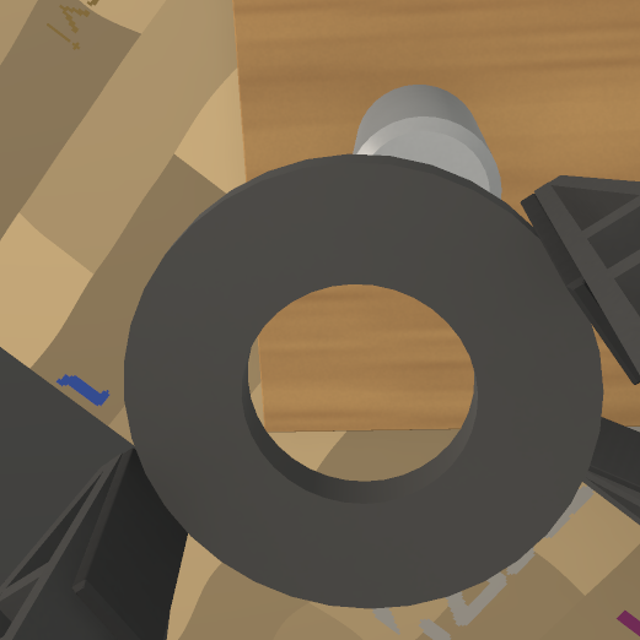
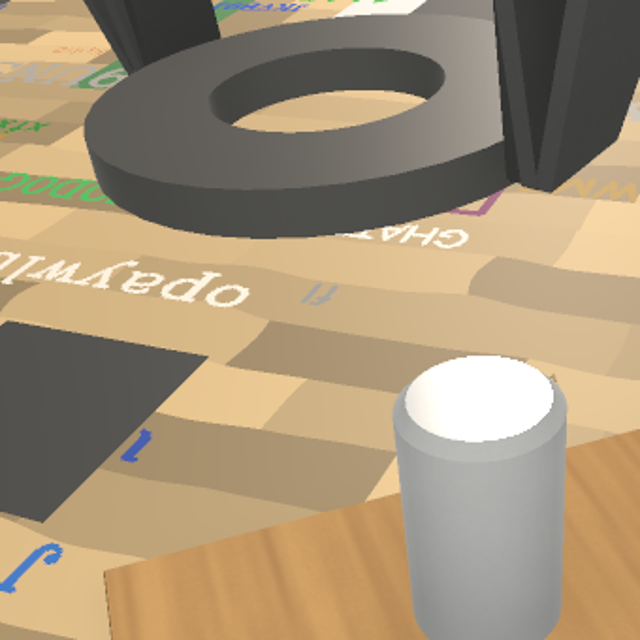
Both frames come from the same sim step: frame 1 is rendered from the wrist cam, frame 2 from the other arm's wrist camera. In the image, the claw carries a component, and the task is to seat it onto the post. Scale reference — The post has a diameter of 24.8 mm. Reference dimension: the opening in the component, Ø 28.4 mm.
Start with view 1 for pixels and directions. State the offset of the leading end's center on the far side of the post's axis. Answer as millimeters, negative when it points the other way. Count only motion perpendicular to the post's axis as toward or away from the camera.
+14.6
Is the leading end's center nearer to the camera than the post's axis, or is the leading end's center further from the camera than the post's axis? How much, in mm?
14.6 mm further
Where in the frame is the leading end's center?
[360, 378]
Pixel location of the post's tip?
[423, 195]
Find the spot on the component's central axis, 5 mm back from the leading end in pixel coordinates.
[358, 395]
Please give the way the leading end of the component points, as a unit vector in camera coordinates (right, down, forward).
[0.09, -0.21, 0.97]
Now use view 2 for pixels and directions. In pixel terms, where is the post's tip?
[478, 396]
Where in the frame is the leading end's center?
[331, 131]
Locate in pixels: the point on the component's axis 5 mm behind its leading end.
[326, 89]
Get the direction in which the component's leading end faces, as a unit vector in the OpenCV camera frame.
[0.10, 0.76, 0.64]
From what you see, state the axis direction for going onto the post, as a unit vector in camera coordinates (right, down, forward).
[0.10, 0.76, 0.64]
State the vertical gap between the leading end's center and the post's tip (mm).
37.5
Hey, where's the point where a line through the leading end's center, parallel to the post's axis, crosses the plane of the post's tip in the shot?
[364, 385]
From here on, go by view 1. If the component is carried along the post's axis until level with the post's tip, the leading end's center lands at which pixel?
[368, 282]
